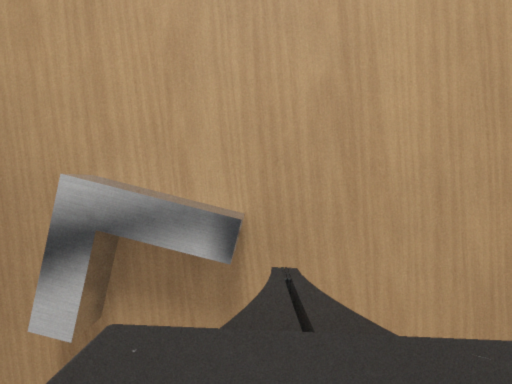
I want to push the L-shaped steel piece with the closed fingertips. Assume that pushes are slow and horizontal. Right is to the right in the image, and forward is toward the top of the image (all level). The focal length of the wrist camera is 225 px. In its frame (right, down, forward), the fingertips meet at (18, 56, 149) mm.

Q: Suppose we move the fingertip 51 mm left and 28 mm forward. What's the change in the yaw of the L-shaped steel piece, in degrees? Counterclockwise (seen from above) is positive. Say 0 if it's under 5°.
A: 10
